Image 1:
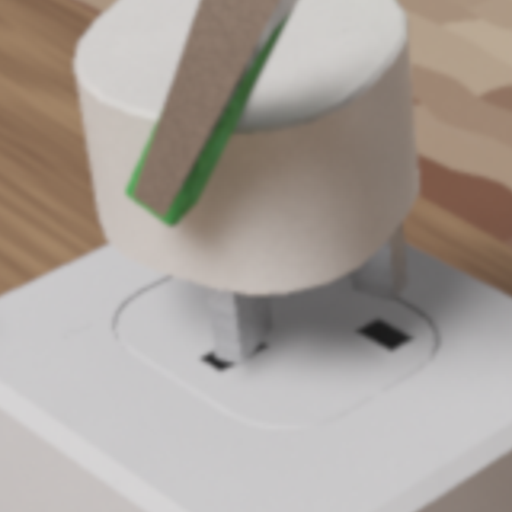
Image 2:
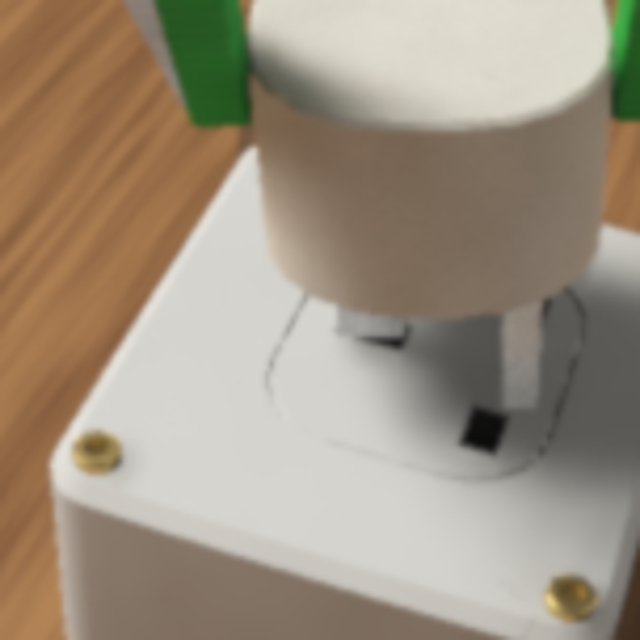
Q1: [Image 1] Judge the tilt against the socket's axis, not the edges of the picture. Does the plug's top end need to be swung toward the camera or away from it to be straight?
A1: The top end needs to be swung away from the camera.
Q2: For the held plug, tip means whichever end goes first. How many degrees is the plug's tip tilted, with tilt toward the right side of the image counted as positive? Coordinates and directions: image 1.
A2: 5°
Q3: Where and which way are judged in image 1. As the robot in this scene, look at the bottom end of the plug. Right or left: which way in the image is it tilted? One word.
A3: right
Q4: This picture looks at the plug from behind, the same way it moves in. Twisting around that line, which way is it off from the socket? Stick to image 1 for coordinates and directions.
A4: Counterclockwise.
